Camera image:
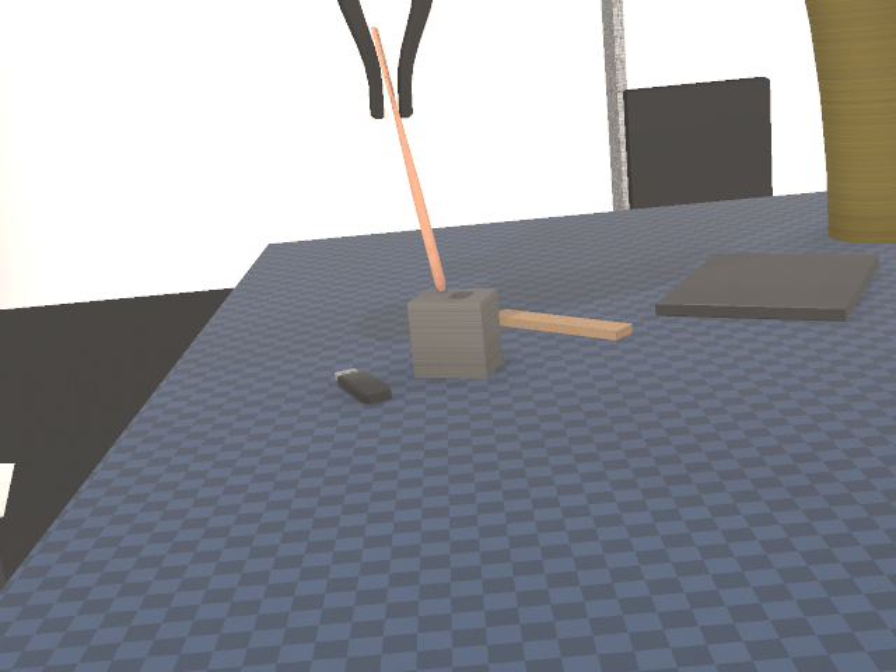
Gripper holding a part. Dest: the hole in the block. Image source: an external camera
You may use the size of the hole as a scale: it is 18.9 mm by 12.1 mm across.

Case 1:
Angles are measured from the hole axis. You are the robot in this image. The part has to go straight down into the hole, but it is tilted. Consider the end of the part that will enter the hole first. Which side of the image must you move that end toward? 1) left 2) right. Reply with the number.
1
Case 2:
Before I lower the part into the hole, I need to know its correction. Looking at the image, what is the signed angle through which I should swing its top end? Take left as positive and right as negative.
-9°
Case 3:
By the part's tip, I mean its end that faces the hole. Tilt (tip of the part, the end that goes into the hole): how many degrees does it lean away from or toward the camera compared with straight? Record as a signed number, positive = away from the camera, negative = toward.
-4°
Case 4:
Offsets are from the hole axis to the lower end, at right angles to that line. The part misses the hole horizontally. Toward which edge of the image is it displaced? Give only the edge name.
left
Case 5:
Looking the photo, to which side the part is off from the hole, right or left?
Left
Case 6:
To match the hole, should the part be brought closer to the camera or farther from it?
Closer
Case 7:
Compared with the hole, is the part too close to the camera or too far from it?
Too far
